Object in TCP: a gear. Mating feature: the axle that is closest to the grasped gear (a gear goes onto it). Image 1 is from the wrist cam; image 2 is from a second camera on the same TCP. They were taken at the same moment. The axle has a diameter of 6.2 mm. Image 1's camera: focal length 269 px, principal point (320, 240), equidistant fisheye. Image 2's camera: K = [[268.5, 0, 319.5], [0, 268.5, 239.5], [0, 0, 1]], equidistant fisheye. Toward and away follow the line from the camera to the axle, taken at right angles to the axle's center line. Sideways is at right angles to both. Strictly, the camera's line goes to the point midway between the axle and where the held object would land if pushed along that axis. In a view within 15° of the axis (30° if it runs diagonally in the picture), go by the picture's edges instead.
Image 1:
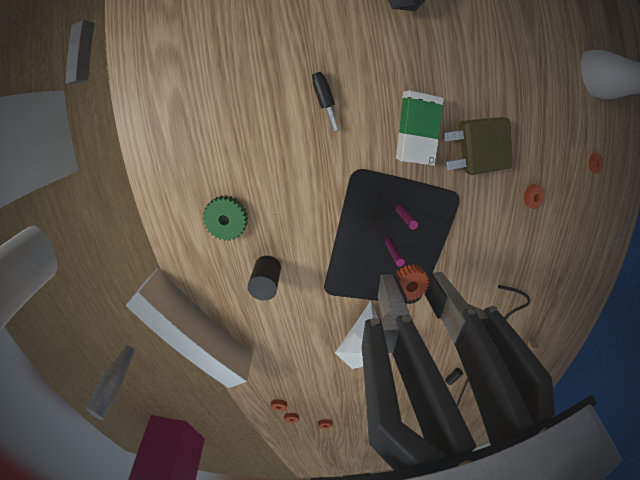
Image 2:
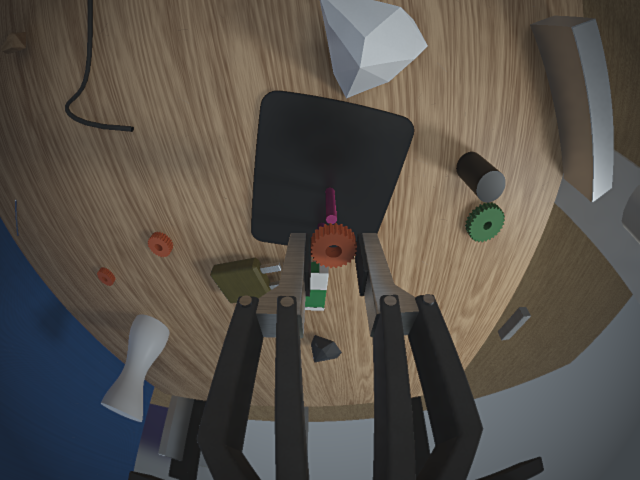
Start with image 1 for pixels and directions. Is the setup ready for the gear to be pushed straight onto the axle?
Yes. It's lined up and straight, so guide it straight on.
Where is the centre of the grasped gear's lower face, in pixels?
(408, 279)
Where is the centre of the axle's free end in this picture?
(400, 262)
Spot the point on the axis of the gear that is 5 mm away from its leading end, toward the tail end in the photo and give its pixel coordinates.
(411, 284)
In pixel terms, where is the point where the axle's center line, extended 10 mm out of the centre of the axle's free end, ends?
(404, 270)
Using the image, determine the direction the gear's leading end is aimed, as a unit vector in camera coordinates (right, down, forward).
[-0.02, -0.44, 0.90]
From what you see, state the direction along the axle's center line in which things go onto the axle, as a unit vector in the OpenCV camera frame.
[-0.02, -0.44, 0.90]
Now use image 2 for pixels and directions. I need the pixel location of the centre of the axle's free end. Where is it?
(331, 219)
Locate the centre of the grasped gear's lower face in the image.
(333, 241)
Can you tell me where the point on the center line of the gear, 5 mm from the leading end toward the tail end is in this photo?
(333, 247)
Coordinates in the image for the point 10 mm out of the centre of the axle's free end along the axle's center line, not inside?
(332, 230)
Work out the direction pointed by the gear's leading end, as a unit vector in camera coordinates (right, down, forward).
[0.00, -0.63, 0.78]
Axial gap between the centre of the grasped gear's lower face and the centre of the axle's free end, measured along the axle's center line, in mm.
21 mm
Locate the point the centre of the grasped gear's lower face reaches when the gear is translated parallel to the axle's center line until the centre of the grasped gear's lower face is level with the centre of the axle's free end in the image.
(331, 218)
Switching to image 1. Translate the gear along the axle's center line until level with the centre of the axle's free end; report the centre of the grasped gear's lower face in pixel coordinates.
(400, 263)
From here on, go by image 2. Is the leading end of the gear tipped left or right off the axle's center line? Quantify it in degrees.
0 degrees
